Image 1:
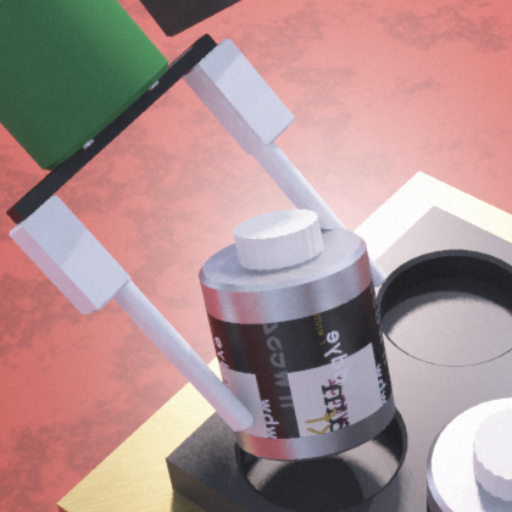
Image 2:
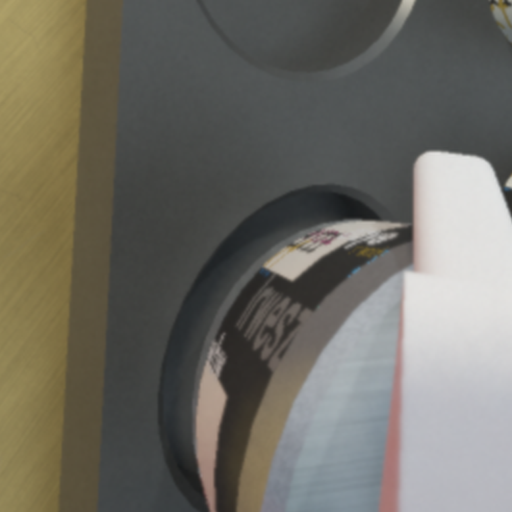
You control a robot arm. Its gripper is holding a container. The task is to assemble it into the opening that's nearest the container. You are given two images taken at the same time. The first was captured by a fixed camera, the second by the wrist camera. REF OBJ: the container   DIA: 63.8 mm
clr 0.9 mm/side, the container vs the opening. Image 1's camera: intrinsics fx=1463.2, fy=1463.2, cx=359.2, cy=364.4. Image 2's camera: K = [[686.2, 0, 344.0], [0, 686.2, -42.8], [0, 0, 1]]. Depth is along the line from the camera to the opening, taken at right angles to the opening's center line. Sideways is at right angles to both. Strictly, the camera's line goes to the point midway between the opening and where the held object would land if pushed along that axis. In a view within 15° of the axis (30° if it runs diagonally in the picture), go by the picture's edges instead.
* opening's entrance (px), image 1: (321, 442)
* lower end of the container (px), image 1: (315, 424)
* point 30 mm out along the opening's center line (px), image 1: (316, 393)
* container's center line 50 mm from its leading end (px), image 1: (292, 307)
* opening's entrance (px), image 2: (307, 346)
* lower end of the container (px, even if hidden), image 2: (350, 386)
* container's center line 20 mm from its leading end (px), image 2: (383, 414)
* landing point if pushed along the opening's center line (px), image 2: (309, 358)
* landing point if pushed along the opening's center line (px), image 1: (318, 447)
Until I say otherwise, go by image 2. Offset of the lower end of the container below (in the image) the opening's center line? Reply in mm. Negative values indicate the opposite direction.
1.6
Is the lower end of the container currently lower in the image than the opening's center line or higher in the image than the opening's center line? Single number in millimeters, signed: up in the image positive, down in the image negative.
-1.6
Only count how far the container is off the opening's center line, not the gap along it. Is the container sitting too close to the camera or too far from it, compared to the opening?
Too far
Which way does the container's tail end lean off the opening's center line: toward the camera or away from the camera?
toward
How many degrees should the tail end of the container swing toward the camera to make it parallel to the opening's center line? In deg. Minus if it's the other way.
-26
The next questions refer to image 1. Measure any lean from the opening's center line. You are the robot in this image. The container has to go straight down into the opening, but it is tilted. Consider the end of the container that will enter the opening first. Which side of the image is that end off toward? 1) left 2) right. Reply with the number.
2
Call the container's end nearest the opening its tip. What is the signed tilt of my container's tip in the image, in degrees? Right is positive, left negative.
5°
